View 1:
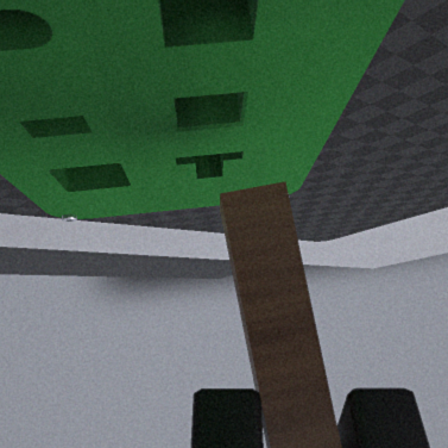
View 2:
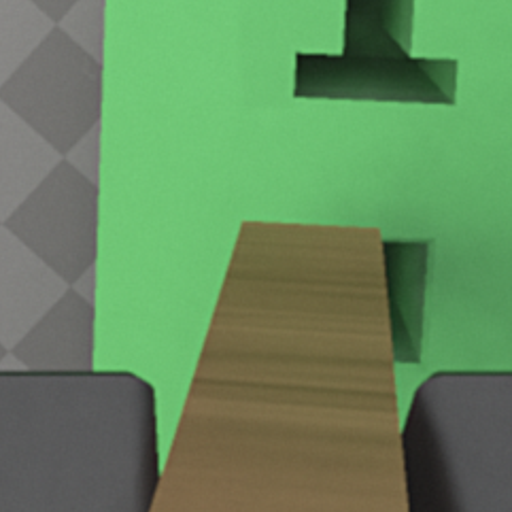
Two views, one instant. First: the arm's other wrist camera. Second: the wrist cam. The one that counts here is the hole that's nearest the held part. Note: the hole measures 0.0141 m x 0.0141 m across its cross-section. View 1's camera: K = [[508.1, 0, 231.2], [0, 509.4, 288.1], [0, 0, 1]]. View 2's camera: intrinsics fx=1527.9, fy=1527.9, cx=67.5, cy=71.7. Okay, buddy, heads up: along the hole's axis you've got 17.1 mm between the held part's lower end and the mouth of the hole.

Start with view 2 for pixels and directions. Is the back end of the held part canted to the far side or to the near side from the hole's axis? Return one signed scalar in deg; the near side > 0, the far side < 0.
2
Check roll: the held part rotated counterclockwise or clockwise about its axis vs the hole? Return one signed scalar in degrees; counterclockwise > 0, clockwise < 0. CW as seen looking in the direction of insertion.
1
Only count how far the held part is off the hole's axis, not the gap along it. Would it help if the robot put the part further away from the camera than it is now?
Yes
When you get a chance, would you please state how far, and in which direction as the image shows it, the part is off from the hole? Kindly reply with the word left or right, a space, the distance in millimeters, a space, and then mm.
left 5 mm
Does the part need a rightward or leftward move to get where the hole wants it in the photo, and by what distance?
Rightward, 5 mm
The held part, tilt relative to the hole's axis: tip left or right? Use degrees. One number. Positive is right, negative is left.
4
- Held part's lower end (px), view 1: [250, 196]
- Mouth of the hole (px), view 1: [209, 113]
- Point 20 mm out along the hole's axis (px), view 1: [220, 205]
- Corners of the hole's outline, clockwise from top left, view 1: [173, 99], [244, 93], [240, 124], [178, 130]
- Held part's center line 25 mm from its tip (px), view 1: [273, 308]
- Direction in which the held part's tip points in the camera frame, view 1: [-0.19, -0.98, 0.09]
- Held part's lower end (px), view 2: [308, 290]
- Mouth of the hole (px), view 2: [361, 302]
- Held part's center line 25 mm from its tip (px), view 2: [300, 365]
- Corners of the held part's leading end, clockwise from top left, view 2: [242, 220], [380, 228], [374, 361], [238, 351]
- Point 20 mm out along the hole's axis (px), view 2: [379, 360]
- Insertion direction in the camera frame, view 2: [0.10, -0.14, 0.98]
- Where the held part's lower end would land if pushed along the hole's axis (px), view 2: [300, 247]
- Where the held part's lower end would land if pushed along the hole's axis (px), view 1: [241, 122]
